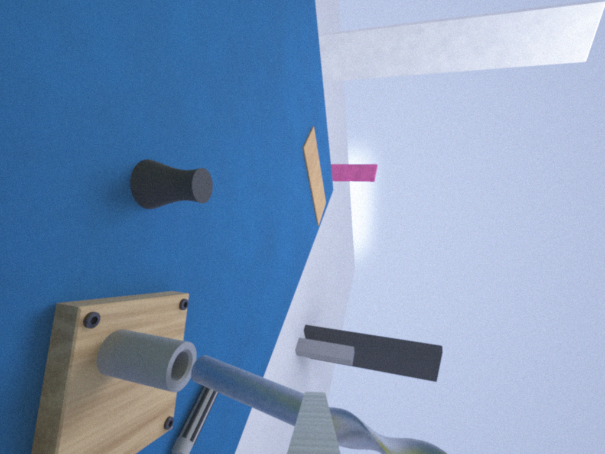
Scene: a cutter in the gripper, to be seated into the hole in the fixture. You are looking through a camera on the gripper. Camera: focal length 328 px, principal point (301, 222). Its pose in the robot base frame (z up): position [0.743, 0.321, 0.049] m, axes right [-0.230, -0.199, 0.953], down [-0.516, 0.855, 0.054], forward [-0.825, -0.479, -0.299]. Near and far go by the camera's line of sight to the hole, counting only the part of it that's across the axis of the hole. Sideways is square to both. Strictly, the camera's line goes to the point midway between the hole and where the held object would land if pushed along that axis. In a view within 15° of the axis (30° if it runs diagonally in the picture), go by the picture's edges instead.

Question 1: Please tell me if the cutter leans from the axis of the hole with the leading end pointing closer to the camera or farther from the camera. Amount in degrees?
Farther, 6°

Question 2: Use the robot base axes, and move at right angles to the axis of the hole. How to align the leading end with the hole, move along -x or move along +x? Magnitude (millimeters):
+x, 0.9 mm
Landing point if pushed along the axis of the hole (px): (184, 364)

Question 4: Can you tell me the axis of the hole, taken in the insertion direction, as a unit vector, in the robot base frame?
[0.00, 0.00, -1.00]
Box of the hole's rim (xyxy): [173, 351, 190, 381]
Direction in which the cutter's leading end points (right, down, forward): [-0.89, -0.12, 0.44]
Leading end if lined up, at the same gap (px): (196, 369)
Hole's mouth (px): (182, 366)
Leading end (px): (198, 367)

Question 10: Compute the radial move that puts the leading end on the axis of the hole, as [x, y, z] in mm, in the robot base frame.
[0.9, 0.9, 0.0]

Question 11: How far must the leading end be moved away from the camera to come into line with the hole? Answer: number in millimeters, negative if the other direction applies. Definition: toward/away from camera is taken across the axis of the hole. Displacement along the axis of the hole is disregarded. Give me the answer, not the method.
-0.9

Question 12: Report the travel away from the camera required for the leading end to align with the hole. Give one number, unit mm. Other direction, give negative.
-0.9
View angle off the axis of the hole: 57°

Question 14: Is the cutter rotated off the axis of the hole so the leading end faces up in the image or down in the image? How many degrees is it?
Up, 8°

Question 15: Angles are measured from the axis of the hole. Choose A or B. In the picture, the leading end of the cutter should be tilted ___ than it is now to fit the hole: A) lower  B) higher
A

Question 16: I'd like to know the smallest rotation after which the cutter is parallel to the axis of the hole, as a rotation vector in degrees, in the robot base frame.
[8, -5, 0]
